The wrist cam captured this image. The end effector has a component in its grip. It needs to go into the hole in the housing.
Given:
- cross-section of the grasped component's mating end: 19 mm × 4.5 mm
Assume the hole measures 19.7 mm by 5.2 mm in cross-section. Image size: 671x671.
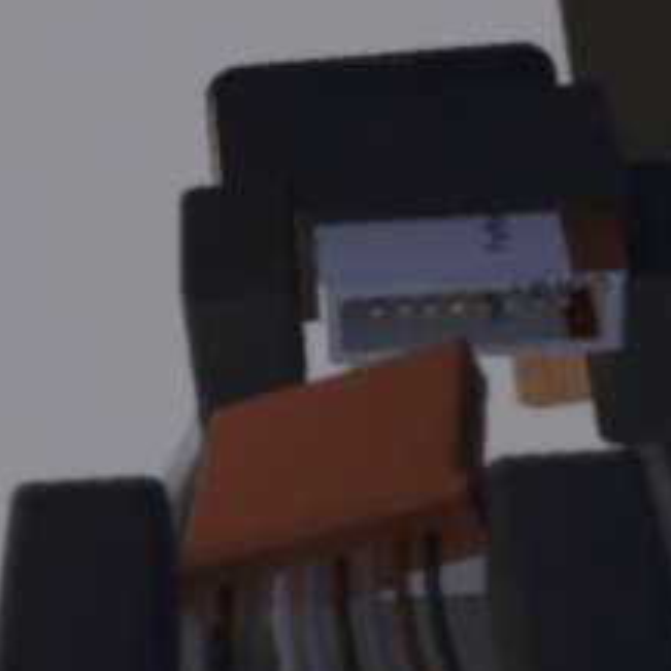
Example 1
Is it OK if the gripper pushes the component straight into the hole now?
No. Swing the component's tail end 7 deg right, pivoting on its leading end. Turn it 23 deg clockwise, as seen from its tail end. Move the component 9.4 mm right and 4.7 mm away from the camera. Then guide it straight in.
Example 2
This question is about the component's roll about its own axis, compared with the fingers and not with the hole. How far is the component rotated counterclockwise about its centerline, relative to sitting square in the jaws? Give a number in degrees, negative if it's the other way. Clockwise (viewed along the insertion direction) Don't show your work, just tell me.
+23
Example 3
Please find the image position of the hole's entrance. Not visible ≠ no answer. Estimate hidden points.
(472,319)
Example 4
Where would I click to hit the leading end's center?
(348,395)
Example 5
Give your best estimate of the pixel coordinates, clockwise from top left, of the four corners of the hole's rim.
(339,299), (606,284), (604,339), (342,353)
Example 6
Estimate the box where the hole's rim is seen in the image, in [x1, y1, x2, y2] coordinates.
[339, 284, 606, 353]
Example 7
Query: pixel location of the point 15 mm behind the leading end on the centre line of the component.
(329,551)
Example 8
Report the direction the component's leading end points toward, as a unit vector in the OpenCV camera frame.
[0.12, -0.58, 0.81]
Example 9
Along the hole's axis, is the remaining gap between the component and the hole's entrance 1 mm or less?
No
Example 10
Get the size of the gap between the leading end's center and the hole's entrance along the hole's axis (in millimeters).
12.7 mm
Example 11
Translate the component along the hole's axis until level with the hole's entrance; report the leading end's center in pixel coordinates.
(340,283)
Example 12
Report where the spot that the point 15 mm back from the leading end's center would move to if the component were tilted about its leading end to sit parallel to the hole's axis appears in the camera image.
(359,551)
